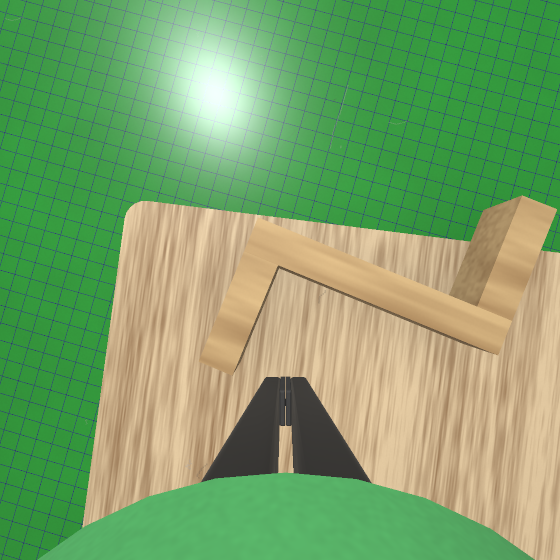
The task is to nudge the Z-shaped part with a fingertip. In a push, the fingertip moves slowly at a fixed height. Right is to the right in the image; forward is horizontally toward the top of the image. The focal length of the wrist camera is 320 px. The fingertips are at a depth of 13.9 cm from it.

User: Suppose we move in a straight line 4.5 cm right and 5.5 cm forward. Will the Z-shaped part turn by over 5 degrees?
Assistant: No.

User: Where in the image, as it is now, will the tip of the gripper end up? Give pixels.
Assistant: (388, 263)

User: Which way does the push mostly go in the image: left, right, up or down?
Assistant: up
